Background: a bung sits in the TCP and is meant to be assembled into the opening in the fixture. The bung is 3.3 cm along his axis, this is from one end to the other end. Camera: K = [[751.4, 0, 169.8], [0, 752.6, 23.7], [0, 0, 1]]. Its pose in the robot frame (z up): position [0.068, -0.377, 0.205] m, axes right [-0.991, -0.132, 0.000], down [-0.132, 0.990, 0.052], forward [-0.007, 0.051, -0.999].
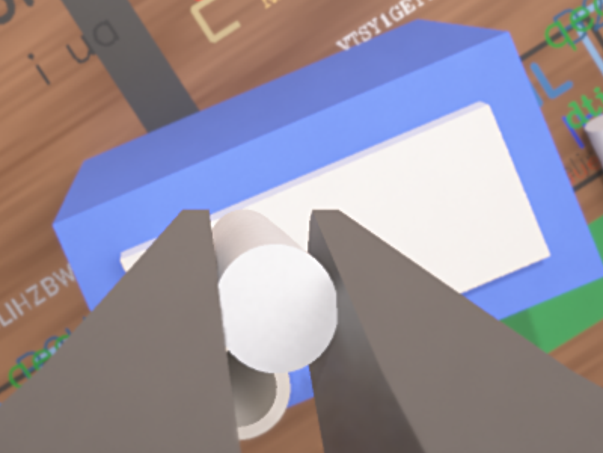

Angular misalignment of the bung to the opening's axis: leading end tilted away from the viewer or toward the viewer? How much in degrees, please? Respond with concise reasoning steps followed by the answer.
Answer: If it were straight, the bung would be seen about 20° from end-on
It's seen about 11° from end-on
Its rear end leans 20 - 11 = 9° toward the viewer, so its leading end points away from the viewer
Answer: away, 9°
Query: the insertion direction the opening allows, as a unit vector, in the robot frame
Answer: [0.00, 0.00, -1.00]
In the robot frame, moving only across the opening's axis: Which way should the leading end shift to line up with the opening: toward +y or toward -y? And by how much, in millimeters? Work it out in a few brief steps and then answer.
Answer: Move to the right ≈ -5.2 mm, along [-0.94, -0.33, 0.00]
Move away from the viewer ≈ 23.5 mm, along [-0.33, 0.94, 0.00]
y: -5.2 × -0.33 + 23.5 × 0.94 = 23.8 mm
Answer: +y, 23.8 mm
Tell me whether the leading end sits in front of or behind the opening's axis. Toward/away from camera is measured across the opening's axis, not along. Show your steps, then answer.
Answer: Leading end at [244, 246], opening at [237, 388]
Gap along the axis ≈ 6.9 mm
Pushed straight in, it lands at [239, 229]
Its miss has a component of 154.7 px toward the viewer
Scale that way ≈ 6.59 px/mm
Offset = 154.7 / 6.59 = 23.5 mm
Answer: in front
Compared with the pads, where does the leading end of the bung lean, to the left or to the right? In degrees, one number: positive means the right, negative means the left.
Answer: 0
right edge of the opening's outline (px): [276, 380]
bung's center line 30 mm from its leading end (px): [272, 300]
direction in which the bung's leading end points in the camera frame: [0.01, 0.11, 0.99]
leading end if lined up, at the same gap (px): [241, 414]
